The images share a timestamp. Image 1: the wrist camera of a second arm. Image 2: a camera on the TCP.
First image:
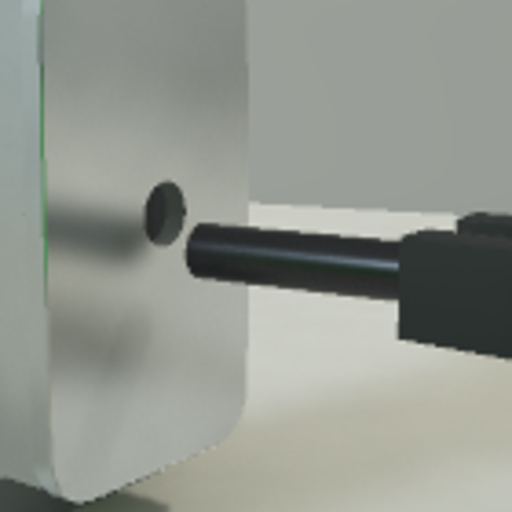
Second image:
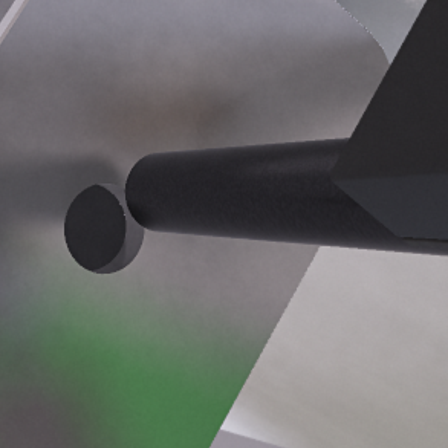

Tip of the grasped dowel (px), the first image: (201, 250)
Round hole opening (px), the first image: (165, 214)
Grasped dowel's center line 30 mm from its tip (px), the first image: (355, 266)
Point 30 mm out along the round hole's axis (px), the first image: (310, 232)
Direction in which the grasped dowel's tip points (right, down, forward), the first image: [-0.79, -0.05, 0.61]
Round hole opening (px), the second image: (104, 228)
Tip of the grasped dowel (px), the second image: (160, 192)
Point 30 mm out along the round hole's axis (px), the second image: (270, 242)
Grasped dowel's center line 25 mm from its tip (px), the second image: (309, 192)
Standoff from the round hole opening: 0.78 cm
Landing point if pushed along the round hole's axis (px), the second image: (125, 191)
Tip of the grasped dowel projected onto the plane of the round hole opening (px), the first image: (166, 245)

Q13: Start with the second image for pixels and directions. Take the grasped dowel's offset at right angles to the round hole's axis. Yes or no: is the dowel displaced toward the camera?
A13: No

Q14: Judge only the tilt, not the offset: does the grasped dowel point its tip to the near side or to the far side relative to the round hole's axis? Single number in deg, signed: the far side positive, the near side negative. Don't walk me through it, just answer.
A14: 2

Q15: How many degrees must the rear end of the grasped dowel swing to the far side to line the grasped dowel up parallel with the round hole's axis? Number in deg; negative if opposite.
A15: 2

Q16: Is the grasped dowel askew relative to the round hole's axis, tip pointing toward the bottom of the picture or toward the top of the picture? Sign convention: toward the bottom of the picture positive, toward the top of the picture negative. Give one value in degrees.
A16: 0
